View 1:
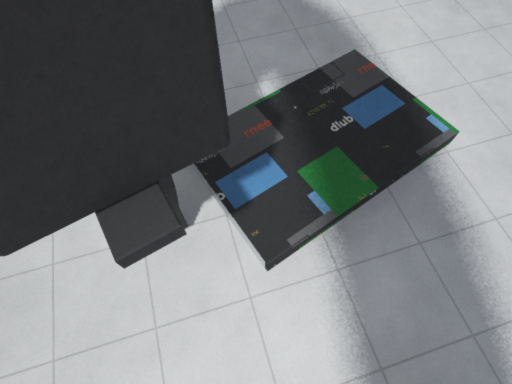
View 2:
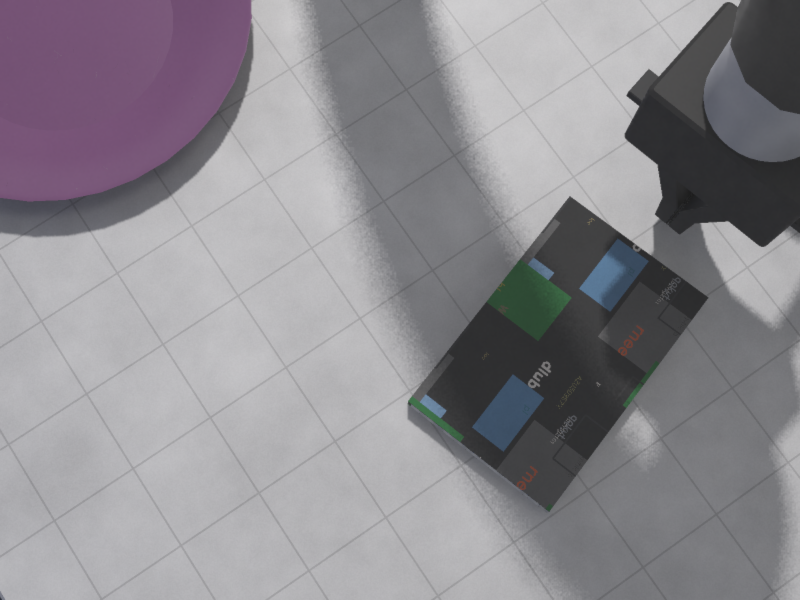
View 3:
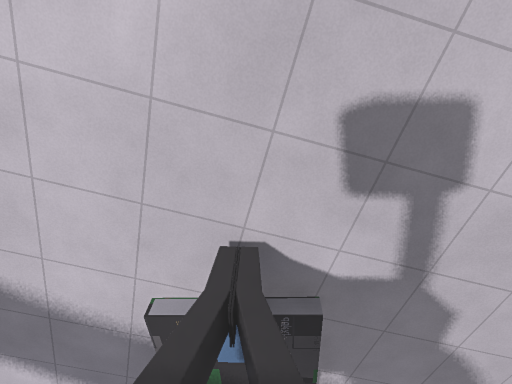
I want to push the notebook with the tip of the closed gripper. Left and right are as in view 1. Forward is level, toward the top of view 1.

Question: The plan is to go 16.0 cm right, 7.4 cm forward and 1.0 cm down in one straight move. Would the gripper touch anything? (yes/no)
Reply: yes
